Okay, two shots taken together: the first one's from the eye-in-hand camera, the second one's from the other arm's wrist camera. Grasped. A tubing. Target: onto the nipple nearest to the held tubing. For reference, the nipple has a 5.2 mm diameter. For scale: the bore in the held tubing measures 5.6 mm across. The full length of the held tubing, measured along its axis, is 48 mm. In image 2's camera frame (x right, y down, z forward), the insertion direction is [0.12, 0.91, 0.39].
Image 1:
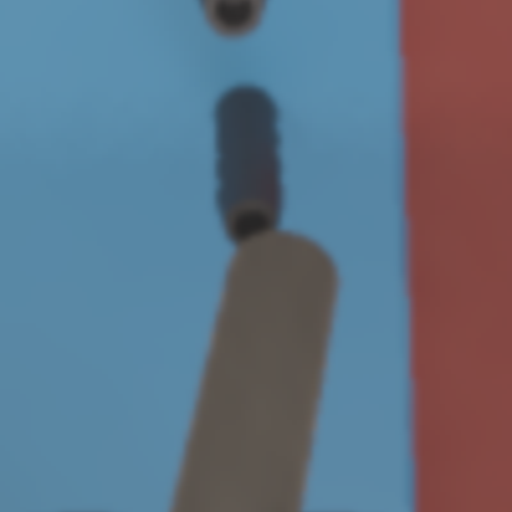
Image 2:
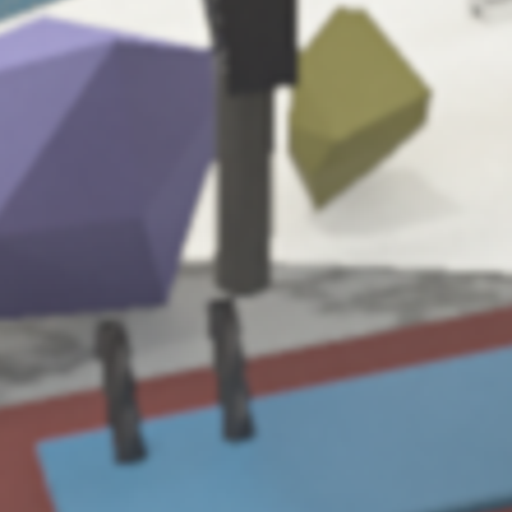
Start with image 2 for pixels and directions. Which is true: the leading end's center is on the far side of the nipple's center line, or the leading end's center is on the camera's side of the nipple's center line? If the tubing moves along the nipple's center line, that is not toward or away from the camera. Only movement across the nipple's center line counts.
far side
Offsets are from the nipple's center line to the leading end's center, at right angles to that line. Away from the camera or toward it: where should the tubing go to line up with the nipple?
Toward it
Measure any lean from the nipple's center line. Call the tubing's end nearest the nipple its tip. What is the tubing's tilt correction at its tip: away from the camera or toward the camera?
The tip needs 8° toward the camera.
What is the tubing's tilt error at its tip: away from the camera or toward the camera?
The tip is off by 8° away from the camera.
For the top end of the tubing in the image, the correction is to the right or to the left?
left
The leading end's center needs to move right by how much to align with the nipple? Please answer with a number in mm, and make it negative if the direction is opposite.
-3.3
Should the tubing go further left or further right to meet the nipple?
left
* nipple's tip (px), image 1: [251, 225]
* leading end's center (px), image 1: [283, 277]
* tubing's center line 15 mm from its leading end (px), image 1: [258, 402]
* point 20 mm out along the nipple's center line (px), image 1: [258, 361]
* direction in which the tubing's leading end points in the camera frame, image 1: [0.14, -0.69, 0.71]
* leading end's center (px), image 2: [242, 284]
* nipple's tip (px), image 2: [220, 302]
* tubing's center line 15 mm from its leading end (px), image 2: [244, 186]
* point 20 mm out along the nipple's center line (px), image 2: [201, 163]
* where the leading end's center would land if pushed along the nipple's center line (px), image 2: [243, 292]
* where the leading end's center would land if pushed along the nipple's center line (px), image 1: [282, 269]
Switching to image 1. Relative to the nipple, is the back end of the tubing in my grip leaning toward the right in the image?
No
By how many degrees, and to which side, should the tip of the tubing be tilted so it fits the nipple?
9° to the left
